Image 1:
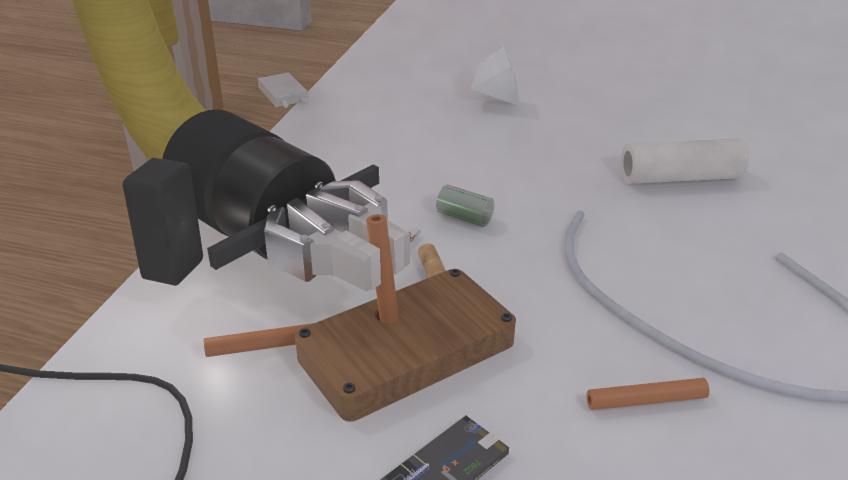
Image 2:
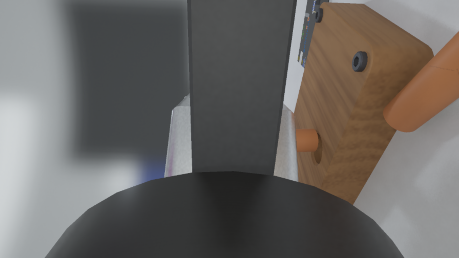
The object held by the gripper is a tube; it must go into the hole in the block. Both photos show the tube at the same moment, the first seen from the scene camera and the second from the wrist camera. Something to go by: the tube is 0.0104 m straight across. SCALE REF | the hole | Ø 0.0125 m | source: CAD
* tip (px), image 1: [389, 318]
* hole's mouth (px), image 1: [387, 313]
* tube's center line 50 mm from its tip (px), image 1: [378, 237]
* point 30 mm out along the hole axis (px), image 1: [386, 269]
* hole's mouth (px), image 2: [316, 149]
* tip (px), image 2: [312, 140]
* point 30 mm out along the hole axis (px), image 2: [248, 146]
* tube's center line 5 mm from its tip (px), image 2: [302, 140]
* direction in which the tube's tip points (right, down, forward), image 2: [0.99, -0.02, 0.12]
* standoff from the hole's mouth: 0.8 mm
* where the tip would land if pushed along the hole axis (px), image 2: [314, 140]
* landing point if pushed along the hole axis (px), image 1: [389, 319]
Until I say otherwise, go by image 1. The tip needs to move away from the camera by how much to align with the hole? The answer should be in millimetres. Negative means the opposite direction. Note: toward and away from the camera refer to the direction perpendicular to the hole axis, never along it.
4.5
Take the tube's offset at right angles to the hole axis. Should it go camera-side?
No.
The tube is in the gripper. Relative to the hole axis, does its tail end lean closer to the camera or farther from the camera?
farther
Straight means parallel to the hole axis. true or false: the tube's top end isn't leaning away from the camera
false
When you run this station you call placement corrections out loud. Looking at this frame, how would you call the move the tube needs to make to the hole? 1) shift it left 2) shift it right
1
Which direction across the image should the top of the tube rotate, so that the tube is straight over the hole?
Right
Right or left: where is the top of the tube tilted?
left
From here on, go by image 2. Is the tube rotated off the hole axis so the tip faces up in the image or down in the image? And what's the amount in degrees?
up, 4°
